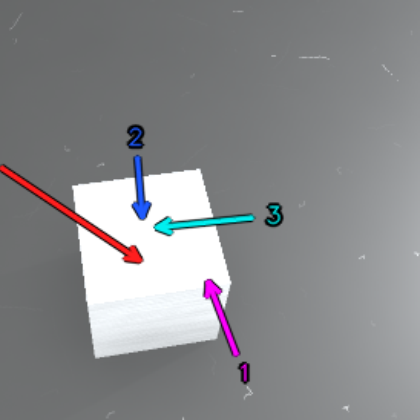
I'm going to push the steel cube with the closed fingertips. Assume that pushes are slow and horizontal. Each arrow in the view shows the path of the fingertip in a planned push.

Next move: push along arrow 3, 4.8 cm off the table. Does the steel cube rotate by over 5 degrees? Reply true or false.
true
